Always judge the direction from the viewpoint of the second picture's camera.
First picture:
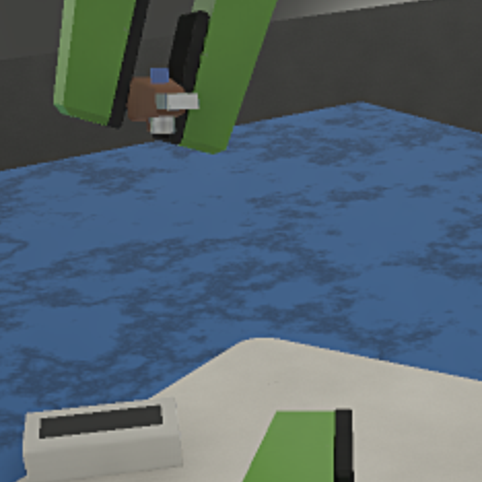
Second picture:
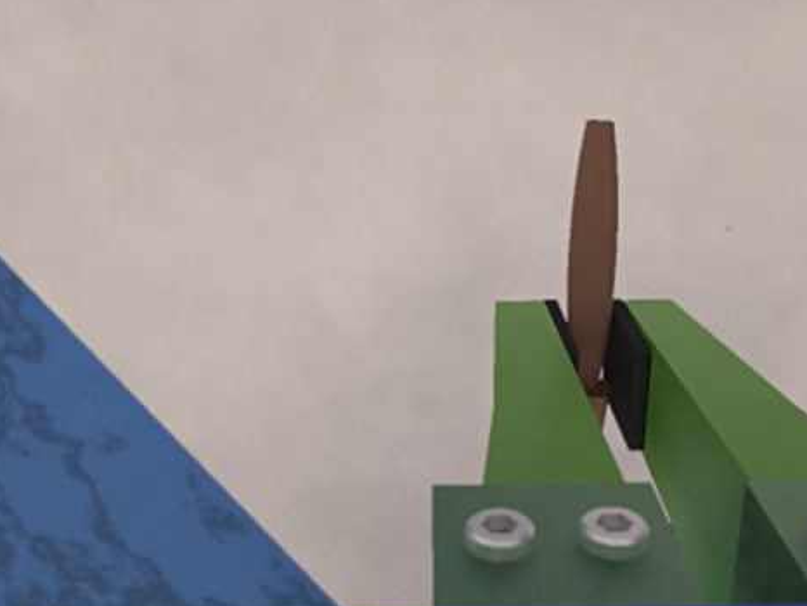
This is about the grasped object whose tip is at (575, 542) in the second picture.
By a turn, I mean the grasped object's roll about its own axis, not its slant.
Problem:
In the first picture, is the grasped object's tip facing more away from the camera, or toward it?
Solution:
toward

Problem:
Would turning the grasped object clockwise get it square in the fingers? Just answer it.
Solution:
no

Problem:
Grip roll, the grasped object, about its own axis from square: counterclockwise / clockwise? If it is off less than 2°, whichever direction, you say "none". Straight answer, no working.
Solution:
clockwise
